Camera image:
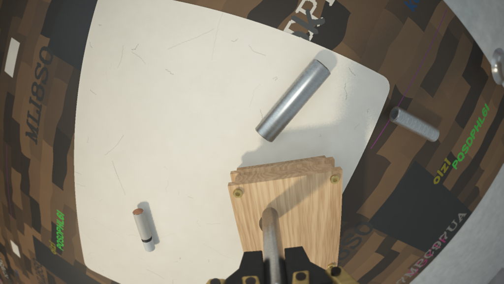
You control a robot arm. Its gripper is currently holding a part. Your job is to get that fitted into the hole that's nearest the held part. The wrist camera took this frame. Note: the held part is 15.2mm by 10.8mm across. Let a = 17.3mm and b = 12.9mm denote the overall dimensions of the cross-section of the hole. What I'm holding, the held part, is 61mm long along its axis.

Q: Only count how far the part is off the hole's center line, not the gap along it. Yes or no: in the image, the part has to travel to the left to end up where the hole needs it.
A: Yes

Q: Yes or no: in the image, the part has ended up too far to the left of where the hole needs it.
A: No

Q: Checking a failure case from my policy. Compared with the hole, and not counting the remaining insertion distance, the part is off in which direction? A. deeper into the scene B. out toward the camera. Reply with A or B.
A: B

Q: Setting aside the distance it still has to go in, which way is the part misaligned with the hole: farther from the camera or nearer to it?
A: Nearer
